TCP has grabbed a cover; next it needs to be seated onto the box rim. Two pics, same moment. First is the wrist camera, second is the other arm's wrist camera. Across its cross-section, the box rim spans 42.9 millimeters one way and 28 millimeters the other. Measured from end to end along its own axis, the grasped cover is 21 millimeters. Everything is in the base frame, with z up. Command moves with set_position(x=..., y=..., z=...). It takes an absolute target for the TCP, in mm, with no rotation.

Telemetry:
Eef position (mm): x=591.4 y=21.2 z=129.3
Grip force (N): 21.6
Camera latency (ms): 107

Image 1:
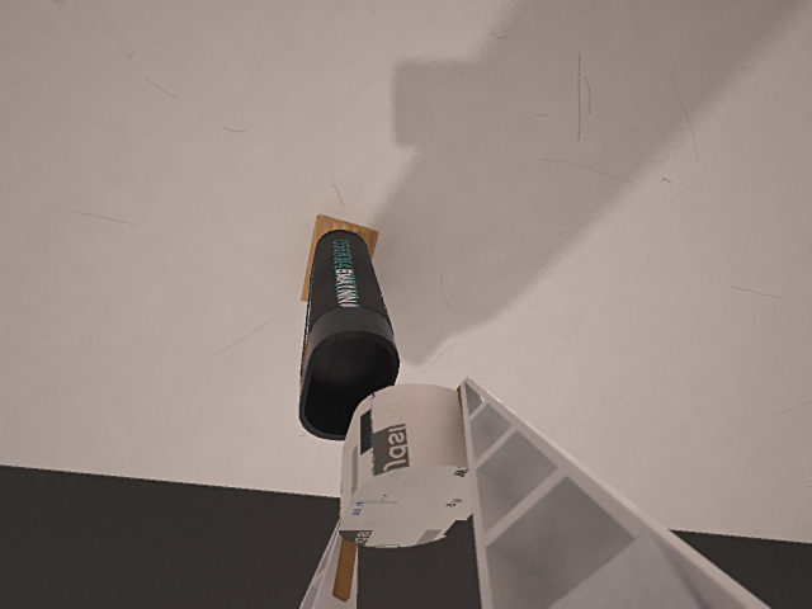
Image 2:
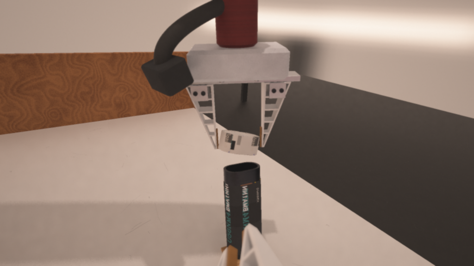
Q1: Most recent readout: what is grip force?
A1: 21.6 N
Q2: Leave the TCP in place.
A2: set_position(x=591.4, y=21.2, z=129.3)
